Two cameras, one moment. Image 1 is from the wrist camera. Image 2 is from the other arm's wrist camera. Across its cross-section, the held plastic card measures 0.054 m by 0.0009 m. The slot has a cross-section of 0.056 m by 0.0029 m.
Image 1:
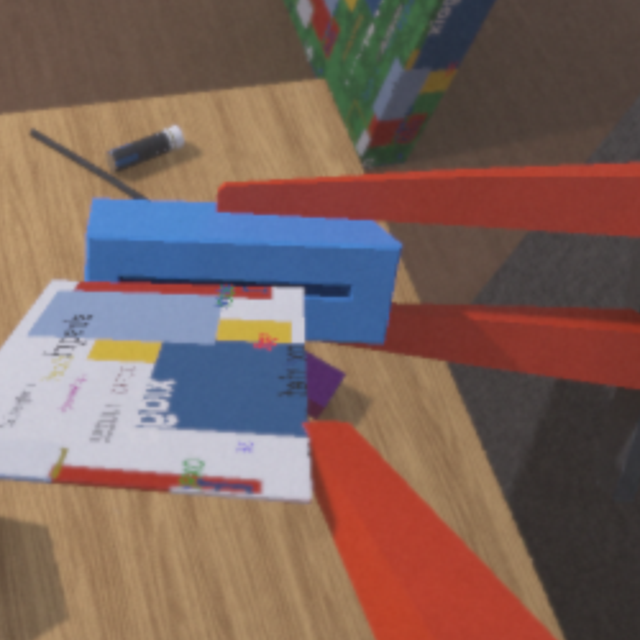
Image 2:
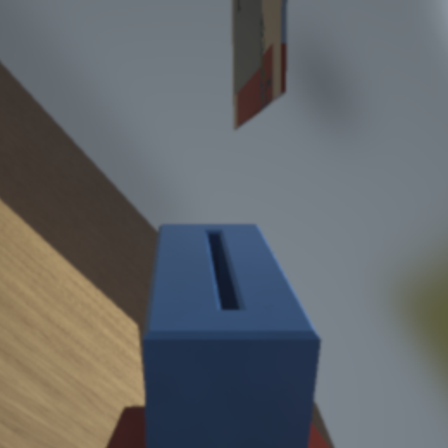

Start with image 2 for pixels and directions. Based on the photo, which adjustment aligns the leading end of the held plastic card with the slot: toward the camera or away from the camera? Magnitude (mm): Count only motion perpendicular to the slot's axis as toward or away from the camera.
toward, 16.8 mm

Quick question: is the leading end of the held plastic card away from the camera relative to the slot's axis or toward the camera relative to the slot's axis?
away

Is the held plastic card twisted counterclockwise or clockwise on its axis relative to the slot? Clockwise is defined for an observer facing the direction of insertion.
counterclockwise

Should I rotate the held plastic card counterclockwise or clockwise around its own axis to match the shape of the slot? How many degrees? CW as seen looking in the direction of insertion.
clockwise, 3.1°

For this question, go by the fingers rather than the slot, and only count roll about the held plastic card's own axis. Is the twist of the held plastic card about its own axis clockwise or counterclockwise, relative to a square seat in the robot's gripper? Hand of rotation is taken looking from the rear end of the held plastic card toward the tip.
counterclockwise

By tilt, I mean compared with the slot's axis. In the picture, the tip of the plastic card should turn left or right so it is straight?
left

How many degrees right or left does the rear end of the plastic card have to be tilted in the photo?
3.4° right.

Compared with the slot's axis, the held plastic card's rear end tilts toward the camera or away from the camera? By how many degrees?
away, 8.6°

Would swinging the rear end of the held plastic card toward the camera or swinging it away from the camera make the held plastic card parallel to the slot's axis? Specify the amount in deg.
toward, 8.6°
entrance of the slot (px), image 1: (233, 287)
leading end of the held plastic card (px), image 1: (173, 285)
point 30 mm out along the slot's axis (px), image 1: (248, 326)
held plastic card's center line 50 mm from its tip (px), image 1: (140, 378)
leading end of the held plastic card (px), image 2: (254, 115)
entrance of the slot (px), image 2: (220, 261)
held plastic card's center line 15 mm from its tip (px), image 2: (253, 28)
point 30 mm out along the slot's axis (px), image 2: (226, 85)
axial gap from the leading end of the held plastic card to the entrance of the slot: 24.6 mm
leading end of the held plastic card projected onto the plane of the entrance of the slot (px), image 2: (247, 242)
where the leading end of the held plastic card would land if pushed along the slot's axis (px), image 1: (169, 257)
